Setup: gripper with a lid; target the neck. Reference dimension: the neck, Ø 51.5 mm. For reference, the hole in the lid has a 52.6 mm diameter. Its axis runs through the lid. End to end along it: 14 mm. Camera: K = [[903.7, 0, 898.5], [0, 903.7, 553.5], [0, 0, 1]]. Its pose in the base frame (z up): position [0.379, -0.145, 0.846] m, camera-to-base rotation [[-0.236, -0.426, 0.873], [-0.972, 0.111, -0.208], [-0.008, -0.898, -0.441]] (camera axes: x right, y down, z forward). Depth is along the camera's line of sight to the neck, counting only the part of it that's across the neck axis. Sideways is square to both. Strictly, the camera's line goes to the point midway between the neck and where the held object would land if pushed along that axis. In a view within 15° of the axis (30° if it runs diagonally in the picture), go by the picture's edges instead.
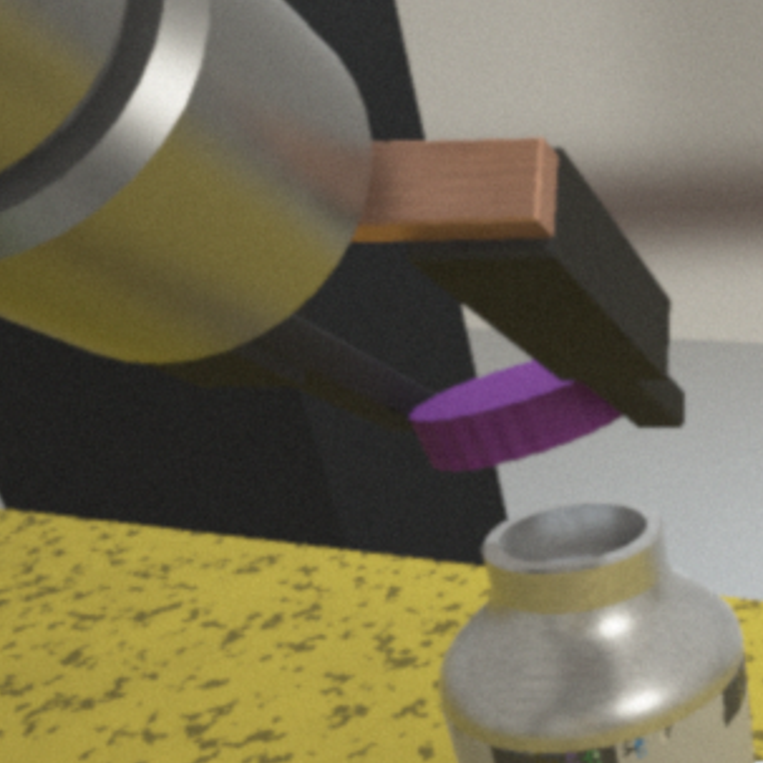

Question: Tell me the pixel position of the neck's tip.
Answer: (574, 531)

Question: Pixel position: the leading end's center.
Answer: (538, 428)

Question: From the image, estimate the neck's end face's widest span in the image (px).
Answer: 176

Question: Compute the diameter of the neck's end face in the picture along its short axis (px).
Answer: 65

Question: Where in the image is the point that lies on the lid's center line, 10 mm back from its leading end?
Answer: (523, 394)

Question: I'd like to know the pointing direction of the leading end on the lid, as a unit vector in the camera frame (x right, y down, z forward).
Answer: [0.22, 0.87, 0.44]

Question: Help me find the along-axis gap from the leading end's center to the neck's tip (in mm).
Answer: 33.2

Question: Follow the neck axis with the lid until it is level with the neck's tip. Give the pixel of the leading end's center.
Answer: (559, 536)

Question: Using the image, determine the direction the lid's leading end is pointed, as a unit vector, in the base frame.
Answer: [-0.04, -0.21, -0.98]

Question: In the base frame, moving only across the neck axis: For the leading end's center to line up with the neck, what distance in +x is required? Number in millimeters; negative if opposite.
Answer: 2.9

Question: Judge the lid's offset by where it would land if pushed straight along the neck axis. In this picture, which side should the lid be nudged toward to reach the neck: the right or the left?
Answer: It should be nudged toward the right.

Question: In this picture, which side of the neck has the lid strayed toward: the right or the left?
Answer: It has strayed toward the left.

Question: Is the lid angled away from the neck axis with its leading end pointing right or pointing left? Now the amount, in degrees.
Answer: 11 degrees right

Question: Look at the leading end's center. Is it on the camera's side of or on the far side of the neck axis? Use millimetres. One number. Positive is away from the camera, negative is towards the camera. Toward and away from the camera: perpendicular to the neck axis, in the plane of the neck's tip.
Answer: -2.3
